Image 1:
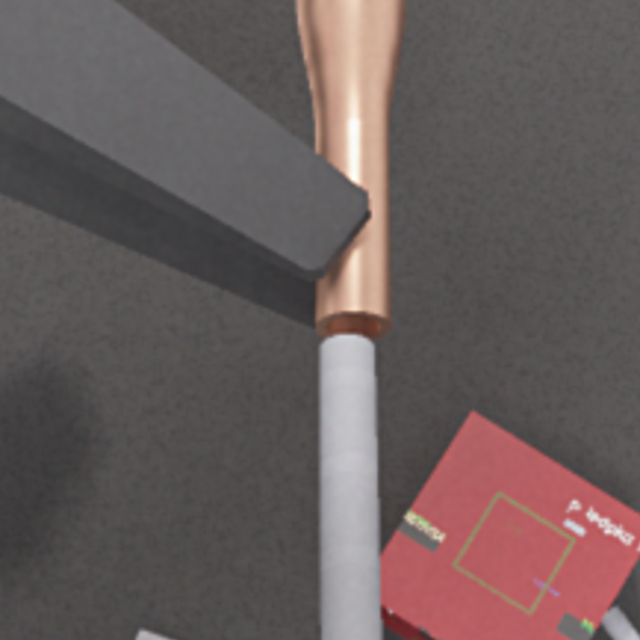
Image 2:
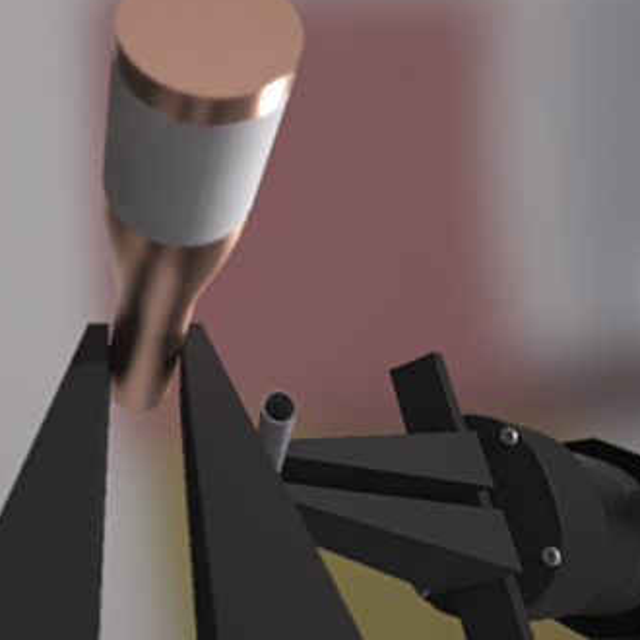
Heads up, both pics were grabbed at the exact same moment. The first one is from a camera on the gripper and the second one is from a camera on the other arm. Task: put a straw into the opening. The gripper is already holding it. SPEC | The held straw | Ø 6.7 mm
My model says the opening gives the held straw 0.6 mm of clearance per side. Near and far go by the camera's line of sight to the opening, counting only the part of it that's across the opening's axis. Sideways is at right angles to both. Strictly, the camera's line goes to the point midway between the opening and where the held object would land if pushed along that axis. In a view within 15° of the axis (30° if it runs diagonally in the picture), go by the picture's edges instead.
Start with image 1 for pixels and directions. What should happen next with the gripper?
Tilt the straw's tail end 8 degrees further from the camera, pivoting on its leading end. Move the straw 0.9 mm to the right and 28.4 mm further from the camera. Then push it straight in.
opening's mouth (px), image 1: (353, 327)
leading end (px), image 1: (347, 349)
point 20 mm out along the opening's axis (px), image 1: (354, 457)
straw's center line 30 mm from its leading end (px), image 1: (350, 579)
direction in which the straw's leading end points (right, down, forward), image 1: [-0.01, -0.91, 0.42]
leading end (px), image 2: (279, 406)
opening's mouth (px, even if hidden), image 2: (138, 380)
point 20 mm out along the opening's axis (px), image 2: (130, 419)
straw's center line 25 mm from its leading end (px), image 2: (270, 445)
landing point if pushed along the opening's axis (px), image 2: (297, 374)
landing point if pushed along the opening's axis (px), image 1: (346, 232)
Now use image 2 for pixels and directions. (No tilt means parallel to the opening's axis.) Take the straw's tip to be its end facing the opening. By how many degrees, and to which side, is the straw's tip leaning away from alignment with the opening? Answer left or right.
7 degrees, left
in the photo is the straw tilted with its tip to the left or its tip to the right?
left
